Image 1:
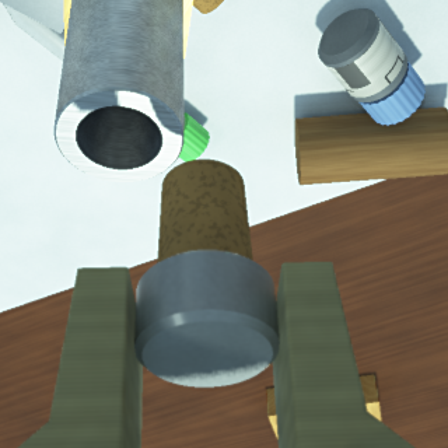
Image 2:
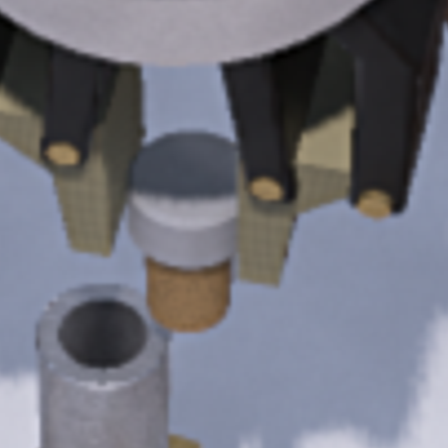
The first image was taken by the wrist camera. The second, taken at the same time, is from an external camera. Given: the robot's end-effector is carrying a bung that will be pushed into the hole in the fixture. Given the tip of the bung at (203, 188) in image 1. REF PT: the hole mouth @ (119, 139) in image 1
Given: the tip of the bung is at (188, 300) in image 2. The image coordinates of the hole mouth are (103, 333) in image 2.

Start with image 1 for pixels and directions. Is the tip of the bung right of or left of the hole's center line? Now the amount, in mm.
Right, 13.3 mm
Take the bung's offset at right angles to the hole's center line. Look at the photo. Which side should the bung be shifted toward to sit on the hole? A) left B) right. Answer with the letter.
A
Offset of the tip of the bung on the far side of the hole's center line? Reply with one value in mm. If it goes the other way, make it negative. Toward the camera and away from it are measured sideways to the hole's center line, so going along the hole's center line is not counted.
-1.5
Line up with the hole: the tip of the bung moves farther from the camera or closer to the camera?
Farther
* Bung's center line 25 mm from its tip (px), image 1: (206, 327)
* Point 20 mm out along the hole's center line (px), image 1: (113, 235)
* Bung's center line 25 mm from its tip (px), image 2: (190, 194)
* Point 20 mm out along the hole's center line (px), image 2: (102, 252)
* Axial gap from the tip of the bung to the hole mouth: 11.6 mm
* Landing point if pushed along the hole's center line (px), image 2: (187, 347)
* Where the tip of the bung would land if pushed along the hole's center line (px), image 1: (201, 135)
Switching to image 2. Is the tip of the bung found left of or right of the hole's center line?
Right
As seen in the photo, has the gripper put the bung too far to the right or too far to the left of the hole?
It has put it too far to the right.
